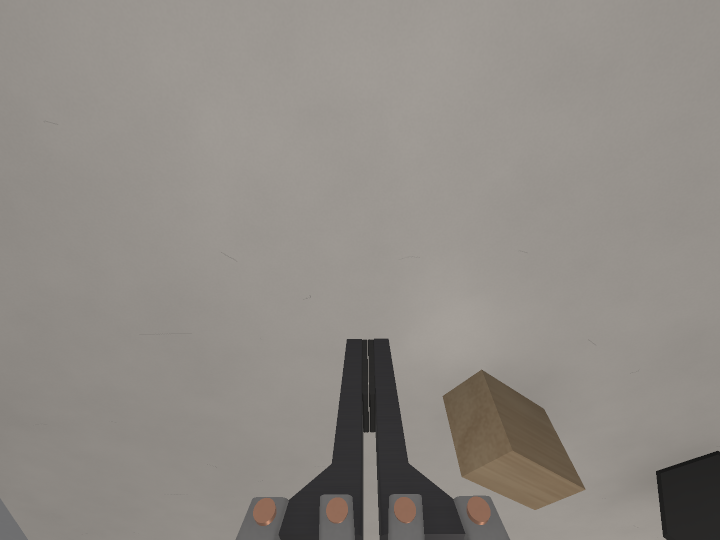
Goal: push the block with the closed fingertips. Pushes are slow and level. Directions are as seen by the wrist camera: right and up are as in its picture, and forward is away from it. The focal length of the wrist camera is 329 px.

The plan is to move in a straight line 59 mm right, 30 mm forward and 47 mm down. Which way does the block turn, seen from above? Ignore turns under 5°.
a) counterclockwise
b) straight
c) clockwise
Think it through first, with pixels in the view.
The push goes from [368, 358] to [496, 445].
In the view, it goes mostly right.
The center of mass is at [507, 438]. Projected to the push's height, it's at [514, 457].
The push's line passes through the center of mass.
Pushing right, through the center of mass, slides it with almost no turn.
Answer: b

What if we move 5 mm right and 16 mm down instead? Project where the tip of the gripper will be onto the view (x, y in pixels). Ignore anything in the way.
[383, 402]
